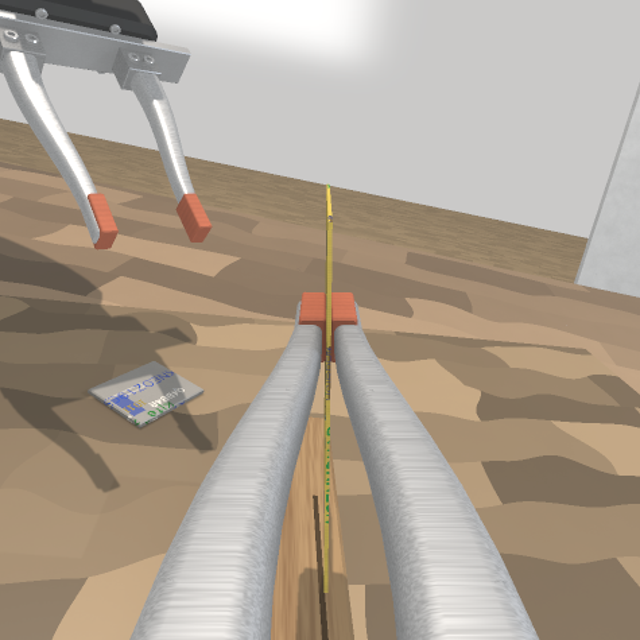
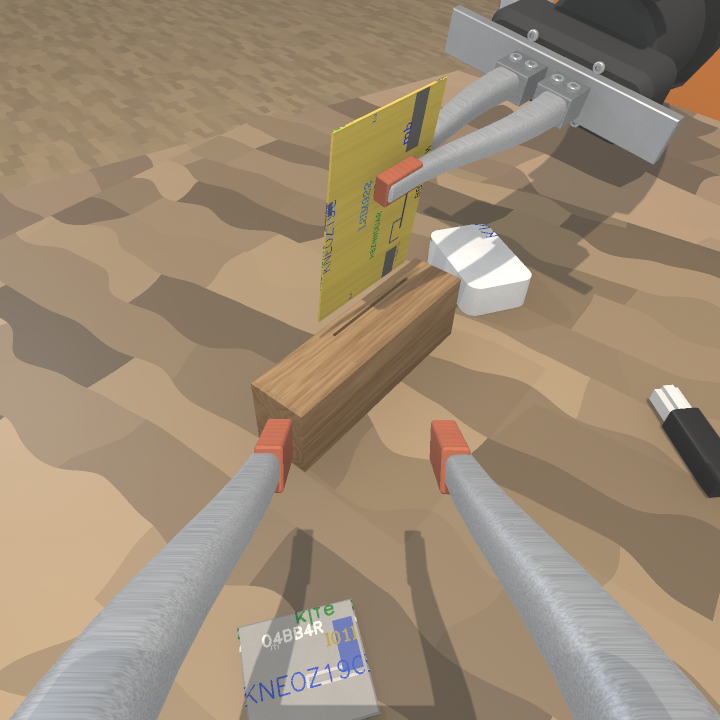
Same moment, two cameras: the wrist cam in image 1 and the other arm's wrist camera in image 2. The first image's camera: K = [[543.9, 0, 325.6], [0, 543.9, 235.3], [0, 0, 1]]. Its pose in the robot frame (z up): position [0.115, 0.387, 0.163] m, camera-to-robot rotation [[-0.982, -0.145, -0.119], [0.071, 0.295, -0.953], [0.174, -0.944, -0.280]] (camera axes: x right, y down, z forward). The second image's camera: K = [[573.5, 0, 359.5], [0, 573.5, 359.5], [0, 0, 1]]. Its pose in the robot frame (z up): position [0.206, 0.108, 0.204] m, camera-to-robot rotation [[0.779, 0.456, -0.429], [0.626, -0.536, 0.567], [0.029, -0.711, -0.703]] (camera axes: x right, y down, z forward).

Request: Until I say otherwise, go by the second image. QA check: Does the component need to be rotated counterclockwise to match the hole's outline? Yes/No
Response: Yes
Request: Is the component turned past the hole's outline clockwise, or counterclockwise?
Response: clockwise
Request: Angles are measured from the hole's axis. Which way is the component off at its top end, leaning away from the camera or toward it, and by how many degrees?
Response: Toward the camera, 9°
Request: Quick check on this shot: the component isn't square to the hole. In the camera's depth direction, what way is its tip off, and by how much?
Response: Away from the camera, 9°
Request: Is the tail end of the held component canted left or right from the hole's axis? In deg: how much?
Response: right, 5°
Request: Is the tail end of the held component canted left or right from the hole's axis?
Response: right
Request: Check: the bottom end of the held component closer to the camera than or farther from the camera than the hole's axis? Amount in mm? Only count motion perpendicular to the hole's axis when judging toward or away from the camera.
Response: closer, 6.7 mm
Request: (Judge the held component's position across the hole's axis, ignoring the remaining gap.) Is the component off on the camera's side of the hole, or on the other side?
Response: the camera's side
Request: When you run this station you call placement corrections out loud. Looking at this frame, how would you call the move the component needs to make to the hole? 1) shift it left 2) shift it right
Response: 2
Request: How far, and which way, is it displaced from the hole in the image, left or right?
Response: 4.4 mm left
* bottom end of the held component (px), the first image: (325, 508)
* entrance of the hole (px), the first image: (320, 572)
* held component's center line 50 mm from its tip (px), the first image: (327, 338)
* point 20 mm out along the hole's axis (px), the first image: (333, 512)
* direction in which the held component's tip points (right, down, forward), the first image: [-0.01, 0.97, 0.23]
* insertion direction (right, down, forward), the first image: [-0.17, 0.94, 0.28]
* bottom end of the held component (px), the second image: (363, 290)
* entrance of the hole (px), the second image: (372, 305)
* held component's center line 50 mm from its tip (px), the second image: (378, 195)
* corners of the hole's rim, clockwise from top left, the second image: (333, 333), (404, 278), (407, 279), (336, 335)
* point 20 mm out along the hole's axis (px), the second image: (374, 269)
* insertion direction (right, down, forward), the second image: [-0.03, 0.71, 0.70]
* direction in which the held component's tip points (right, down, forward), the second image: [-0.11, 0.59, 0.80]
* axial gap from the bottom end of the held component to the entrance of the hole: 13.5 mm
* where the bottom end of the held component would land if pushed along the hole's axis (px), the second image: (362, 314)
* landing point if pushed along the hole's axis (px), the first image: (317, 546)
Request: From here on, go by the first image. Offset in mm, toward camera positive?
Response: -7.6 mm
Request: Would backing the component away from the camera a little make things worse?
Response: Yes
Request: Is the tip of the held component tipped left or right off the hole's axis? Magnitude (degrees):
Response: right, 10°
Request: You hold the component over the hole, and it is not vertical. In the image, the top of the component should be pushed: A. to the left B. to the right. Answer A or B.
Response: B
